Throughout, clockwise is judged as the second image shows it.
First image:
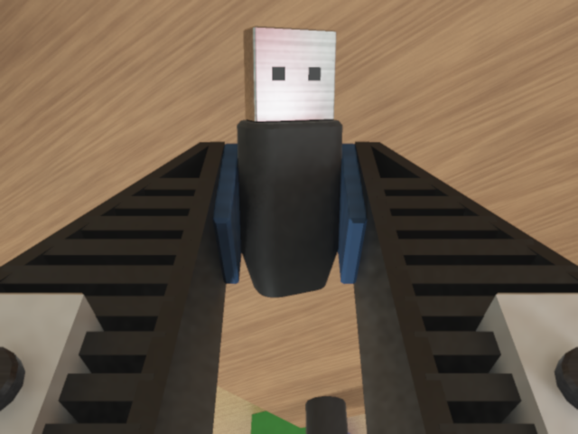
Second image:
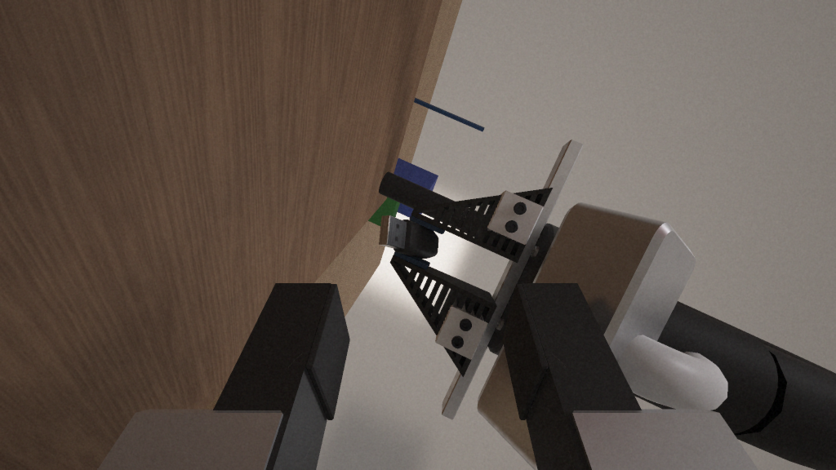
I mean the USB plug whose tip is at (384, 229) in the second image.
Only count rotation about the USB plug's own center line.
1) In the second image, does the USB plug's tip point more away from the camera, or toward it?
Toward

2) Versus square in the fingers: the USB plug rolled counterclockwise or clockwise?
Counterclockwise
